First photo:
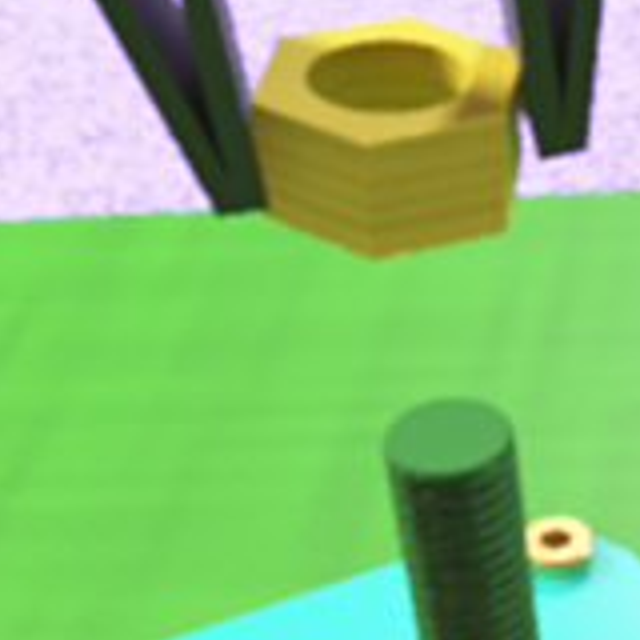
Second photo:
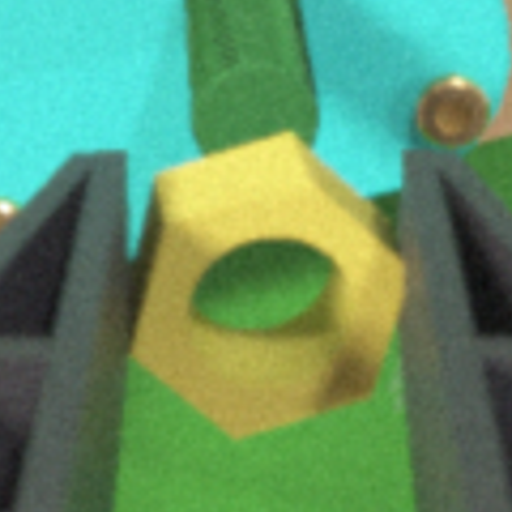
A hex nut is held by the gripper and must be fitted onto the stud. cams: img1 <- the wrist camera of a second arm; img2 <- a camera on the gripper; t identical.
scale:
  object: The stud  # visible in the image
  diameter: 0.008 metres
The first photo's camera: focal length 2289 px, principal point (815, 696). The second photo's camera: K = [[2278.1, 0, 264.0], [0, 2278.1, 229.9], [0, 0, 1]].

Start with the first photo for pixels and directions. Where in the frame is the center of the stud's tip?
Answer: (447, 434)
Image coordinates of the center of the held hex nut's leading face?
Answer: (396, 193)
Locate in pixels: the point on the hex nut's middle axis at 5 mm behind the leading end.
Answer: (390, 107)
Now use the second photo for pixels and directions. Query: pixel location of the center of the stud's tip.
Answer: (256, 125)
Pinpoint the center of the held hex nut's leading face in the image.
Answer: (254, 257)
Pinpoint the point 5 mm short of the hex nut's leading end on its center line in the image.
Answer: (266, 297)
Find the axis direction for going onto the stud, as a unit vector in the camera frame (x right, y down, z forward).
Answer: [-0.05, -0.42, 0.90]
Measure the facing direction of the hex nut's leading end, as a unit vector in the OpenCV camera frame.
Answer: [-0.13, -0.40, 0.91]
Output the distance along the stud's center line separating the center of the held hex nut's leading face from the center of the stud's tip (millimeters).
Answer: 16.8
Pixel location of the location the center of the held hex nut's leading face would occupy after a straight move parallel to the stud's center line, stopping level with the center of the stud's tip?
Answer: (242, 136)
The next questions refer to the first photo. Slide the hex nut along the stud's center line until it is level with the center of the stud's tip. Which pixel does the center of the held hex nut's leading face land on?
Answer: (435, 443)
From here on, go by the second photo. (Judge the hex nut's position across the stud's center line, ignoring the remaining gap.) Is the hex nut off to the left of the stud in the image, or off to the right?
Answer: It's off to the left.
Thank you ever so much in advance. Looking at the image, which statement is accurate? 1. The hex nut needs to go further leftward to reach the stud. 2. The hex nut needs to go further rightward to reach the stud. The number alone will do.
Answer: 2
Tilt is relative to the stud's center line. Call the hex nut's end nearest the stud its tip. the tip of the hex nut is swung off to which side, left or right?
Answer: left
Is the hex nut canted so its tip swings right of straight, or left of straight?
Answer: Left
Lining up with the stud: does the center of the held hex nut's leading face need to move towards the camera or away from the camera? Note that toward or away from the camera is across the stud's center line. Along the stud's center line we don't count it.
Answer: Towards
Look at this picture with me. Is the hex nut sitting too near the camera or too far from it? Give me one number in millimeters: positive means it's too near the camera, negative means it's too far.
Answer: -0.6 mm
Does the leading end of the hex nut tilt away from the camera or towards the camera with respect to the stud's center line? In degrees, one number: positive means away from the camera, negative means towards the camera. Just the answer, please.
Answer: 1
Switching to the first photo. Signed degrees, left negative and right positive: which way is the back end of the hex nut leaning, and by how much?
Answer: +5°
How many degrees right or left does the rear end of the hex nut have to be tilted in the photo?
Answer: 5° left.
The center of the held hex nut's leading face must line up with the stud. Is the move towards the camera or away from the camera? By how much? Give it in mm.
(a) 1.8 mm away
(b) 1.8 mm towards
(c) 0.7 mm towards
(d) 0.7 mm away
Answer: d
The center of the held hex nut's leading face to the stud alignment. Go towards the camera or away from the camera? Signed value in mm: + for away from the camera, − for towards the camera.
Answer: 0.7
